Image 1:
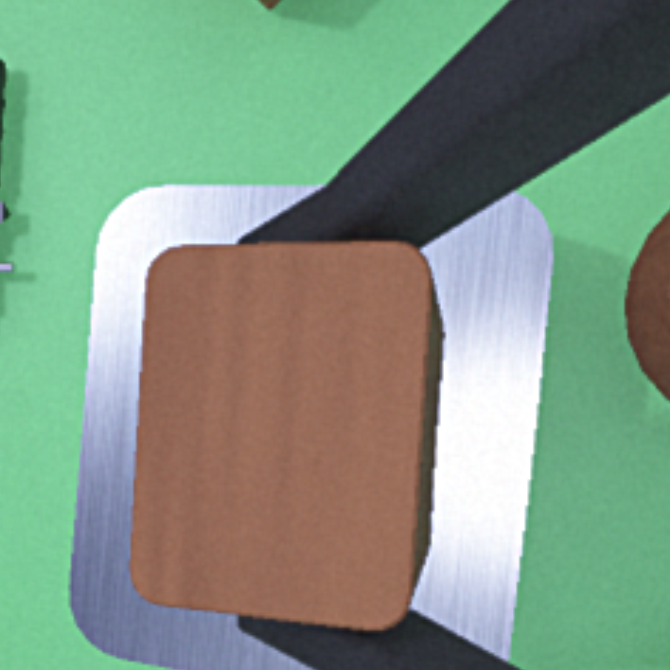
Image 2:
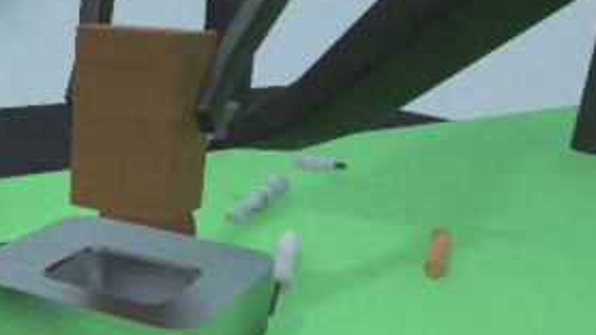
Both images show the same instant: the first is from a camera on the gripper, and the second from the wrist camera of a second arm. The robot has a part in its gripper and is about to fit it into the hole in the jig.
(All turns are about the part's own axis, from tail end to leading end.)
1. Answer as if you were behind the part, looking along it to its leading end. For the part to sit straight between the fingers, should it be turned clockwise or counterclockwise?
Counterclockwise
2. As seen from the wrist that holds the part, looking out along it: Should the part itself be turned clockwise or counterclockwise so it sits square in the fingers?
Counterclockwise
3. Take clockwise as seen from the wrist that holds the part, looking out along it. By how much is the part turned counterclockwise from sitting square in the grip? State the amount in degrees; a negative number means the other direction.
-4
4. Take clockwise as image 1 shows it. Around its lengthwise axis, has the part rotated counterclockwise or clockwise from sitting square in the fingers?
Clockwise
